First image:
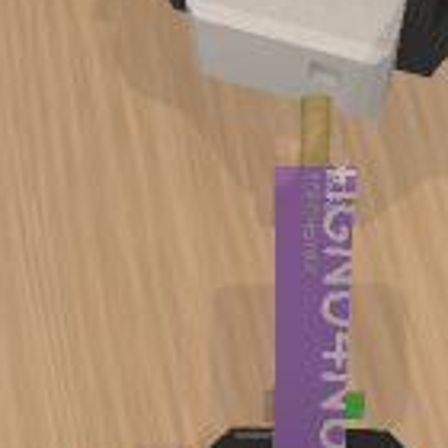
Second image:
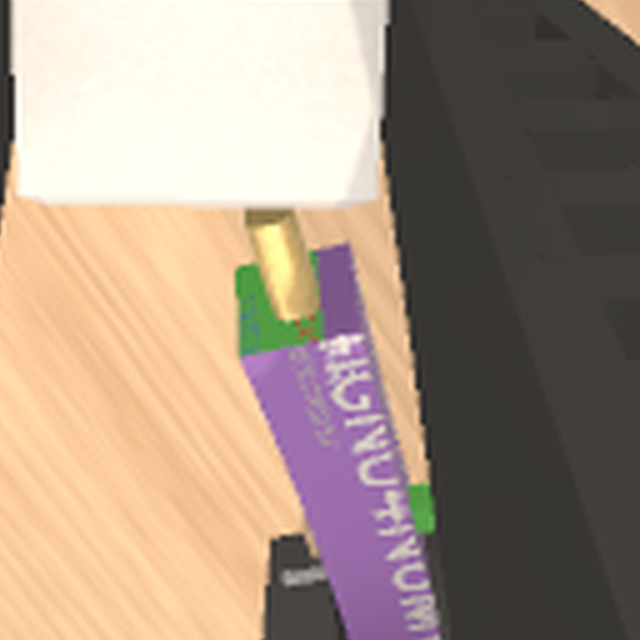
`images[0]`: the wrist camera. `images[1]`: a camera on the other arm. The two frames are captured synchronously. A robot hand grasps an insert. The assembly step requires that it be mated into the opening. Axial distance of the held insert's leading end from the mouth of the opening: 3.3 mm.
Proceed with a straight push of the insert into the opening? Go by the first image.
No. Swing the insert's tail end 15.9° to the left and 5.2° toward the viewer, pivoting on its leading end. Then slide it straight in.

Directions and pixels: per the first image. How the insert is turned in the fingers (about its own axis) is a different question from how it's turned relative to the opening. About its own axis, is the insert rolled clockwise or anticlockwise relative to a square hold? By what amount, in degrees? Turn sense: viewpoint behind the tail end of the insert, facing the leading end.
Can't tell exactly from this view: probably between 15.0° clockwise and 19.0° anticlockwise. A closer look or another angle would help.

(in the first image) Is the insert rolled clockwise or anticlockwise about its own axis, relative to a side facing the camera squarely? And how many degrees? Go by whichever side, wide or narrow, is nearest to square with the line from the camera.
Can't tell exactly from this view: somewhere between 8.0° clockwise and 29.0° anticlockwise. A closer look or another angle would help.
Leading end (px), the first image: (316, 100)
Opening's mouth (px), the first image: (324, 74)
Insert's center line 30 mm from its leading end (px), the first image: (310, 377)
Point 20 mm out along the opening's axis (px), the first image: (270, 241)
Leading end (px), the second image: (266, 206)
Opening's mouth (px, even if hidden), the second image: (267, 164)
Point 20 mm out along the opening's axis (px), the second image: (260, 400)
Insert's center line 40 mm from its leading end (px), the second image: (385, 575)
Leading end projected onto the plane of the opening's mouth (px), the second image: (267, 165)
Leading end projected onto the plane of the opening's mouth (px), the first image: (324, 74)

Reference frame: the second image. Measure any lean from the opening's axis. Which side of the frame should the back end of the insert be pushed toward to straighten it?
Left

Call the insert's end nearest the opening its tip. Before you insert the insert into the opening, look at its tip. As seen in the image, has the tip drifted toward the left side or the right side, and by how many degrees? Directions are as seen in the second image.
The left side, 15.0 degrees
